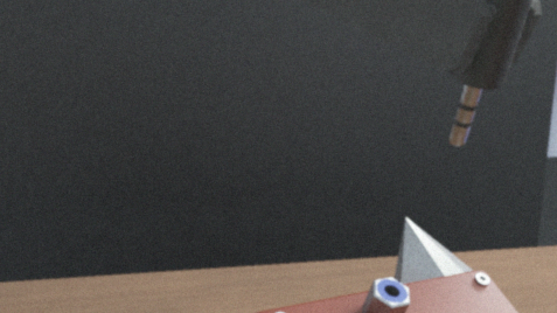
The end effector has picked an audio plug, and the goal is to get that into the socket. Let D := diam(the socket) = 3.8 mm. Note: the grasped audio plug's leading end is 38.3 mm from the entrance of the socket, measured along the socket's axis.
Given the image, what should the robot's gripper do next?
Tilt the audio plug's rear end 7.1° to the right, pivoting on its tip. Move the audio plug 0.001 m to the right and 0.002 m toward the viewer. Then slide it straight in.
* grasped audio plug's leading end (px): (455, 142)
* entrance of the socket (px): (392, 291)
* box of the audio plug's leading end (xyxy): [449, 138, 462, 145]
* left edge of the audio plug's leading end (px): (449, 140)
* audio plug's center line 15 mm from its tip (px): (478, 69)
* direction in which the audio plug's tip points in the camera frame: [-0.17, 0.69, 0.71]
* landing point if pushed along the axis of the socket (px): (390, 282)
